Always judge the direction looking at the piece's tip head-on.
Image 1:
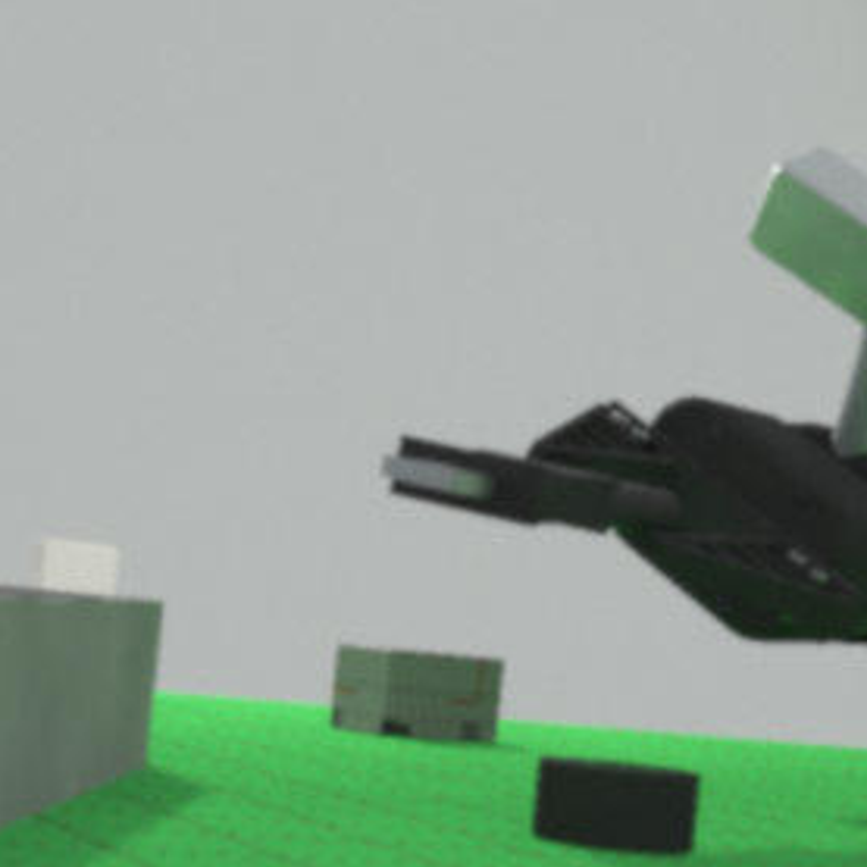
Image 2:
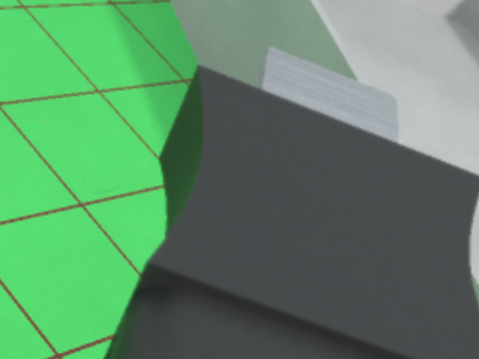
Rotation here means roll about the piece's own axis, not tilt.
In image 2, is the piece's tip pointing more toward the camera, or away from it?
Away

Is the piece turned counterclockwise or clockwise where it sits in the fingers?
Counterclockwise
